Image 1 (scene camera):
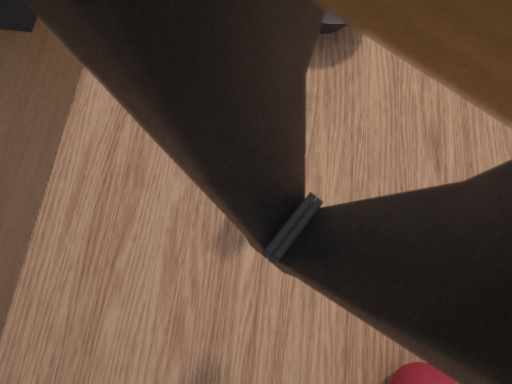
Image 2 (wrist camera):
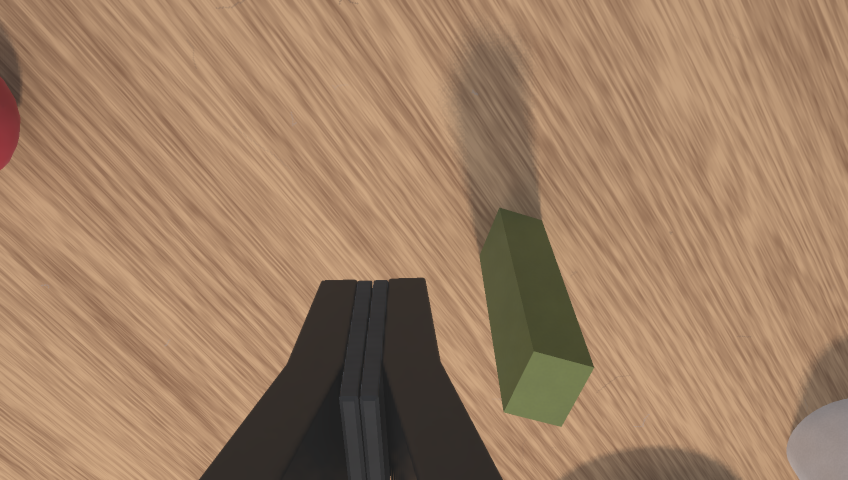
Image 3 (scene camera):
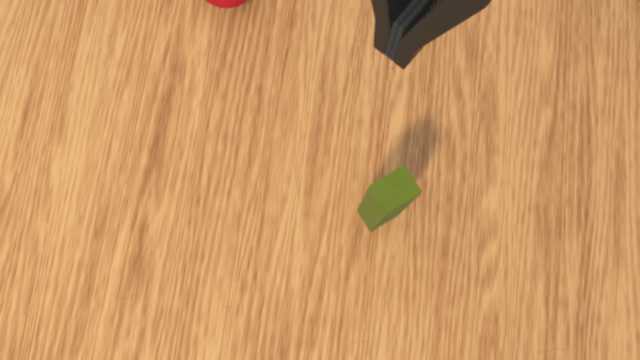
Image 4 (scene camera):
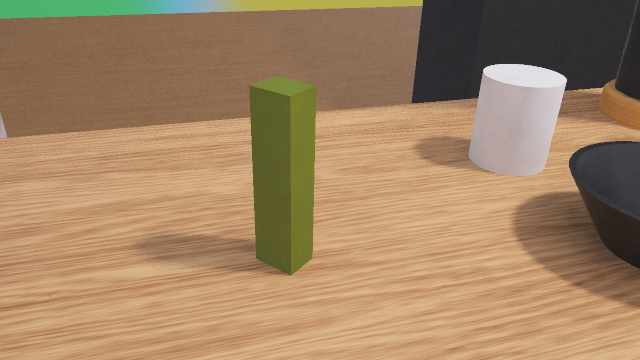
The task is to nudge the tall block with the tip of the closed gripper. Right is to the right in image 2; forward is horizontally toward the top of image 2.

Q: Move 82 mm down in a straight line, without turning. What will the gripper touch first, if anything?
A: Nothing
